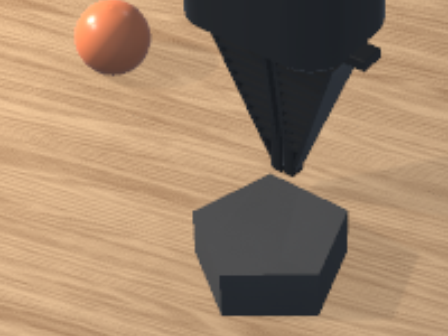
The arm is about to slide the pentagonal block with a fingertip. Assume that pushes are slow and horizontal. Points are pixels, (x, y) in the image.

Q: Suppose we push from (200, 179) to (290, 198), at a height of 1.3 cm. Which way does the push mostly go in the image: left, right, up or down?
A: right

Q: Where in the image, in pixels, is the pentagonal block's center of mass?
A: (270, 248)

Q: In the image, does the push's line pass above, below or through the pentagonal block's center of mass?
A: Above it

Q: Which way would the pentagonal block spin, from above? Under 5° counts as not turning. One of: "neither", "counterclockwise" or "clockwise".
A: clockwise
